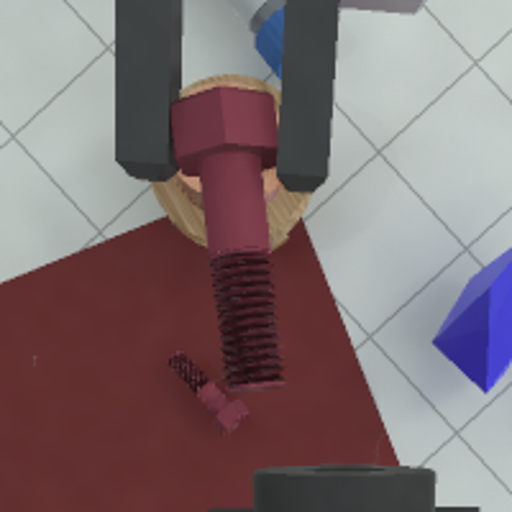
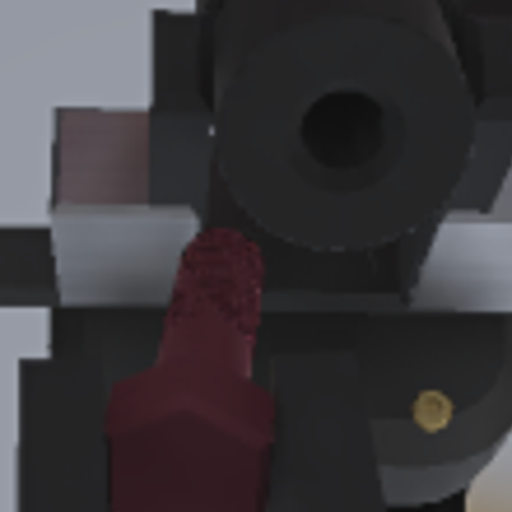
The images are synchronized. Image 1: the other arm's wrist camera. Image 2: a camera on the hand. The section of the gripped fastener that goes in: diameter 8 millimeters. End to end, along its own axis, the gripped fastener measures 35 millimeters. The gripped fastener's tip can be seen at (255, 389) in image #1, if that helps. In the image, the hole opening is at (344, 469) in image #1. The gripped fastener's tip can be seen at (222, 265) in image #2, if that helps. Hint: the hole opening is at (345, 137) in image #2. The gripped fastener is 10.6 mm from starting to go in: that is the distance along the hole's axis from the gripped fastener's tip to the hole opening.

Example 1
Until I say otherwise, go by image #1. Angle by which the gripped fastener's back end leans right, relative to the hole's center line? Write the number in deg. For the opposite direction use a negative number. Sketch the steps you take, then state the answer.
Tip at (255, 389)
30 mm back along its center line: (227, 146)
If it were straight, that would be at (253, 143)
The difference has a component of 25.7 px left
At about 8.16 px/mm, that's 25.7 / 8.16 = 3.1 mm
Its back end leans asin(3.1 / 30) = 6° that way, so its tip points right
Final answer: -6
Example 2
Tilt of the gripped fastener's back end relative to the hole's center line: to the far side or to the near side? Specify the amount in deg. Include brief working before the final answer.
Tip at (255, 389)
30 mm back along its center line: (227, 146)
If it were straight, that would be at (253, 143)
The difference has a component of 2.3 px to the far side
At about 2.47 px/mm, that's 2.3 / 2.47 = 0.9 mm
Its back end leans asin(0.9 / 30) = 2° that way, so its tip points to the near side
Final answer: 2° to the far side
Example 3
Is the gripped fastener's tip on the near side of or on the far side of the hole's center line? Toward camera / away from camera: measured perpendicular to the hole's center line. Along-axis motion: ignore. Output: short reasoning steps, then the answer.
Image #1: tip at (255, 389), hole at (344, 469)
Image #2: tip at (222, 265), hole at (345, 137)
Let g be the gap along the axis, d the offset away from image #1's camera, and s the offset to the right in image #1
s ≈ -11.5 mm
In image #1 it looks 10.1 mm out along the axis: 1.0 g + 0.06 d = 10.1
In image #2 it looks 9.0 mm out along the axis: 0.43 g - 0.87 d + 0.25 s = 9.0
Solving: g = 10.6 mm, d = -8.4 mm
Final answer: Near side
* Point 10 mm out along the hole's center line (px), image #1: (343, 395)
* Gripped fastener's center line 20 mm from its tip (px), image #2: (202, 376)
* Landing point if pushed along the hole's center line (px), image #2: (219, 212)
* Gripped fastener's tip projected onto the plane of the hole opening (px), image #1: (256, 474)
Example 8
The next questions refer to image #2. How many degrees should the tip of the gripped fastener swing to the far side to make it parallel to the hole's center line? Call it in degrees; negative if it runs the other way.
-3
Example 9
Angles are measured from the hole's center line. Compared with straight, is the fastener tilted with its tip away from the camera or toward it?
It's tilted with its tip away from the camera.
